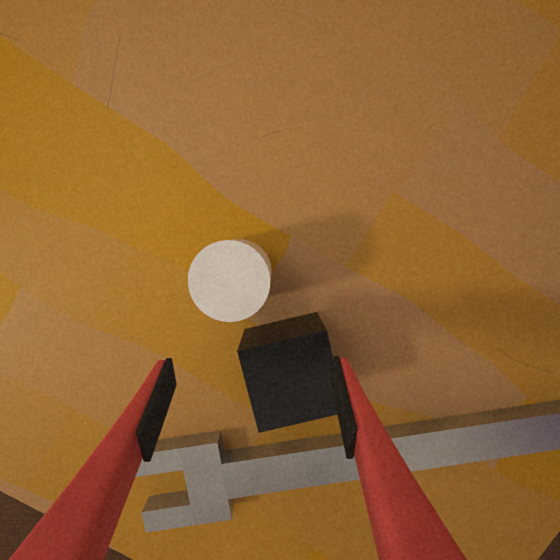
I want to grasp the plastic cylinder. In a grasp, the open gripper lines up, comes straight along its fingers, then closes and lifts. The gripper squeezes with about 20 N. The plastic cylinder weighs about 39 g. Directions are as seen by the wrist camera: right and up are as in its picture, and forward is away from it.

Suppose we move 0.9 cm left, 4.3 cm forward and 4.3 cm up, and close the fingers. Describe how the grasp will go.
It's held firmly, and lifts cleanly.

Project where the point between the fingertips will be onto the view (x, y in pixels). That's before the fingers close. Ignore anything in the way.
[242, 265]

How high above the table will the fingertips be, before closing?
1.2 cm
